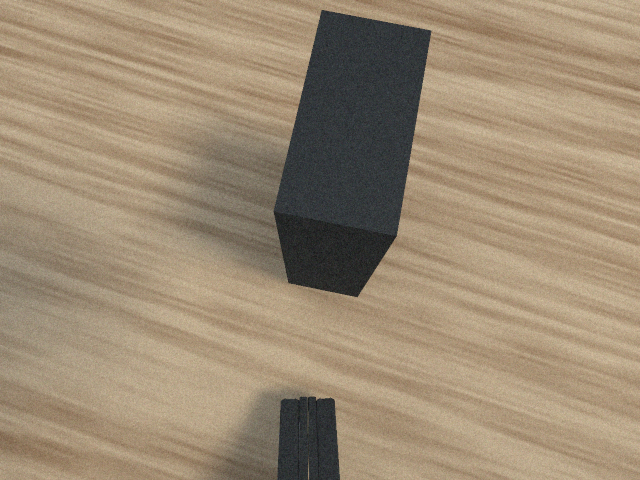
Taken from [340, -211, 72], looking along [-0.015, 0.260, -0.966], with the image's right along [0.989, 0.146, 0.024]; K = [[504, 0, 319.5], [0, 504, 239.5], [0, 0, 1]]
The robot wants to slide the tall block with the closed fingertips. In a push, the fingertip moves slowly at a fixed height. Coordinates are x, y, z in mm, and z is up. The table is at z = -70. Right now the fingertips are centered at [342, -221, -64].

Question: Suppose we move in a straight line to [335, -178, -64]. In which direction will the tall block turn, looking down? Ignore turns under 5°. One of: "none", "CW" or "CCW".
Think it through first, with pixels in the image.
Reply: The push goes from [307, 414] to [307, 251].
In the image, it goes mostly up.
The center of mass is at [343, 185]. Projected to the push's height, it's at [337, 219].
The push's line passes left of the center of mass.
Pushing up, left of the center of mass, turns it clockwise.
Answer: CW

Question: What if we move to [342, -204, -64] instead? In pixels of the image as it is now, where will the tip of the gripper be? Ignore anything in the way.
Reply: [317, 349]

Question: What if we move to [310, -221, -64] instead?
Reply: [183, 394]
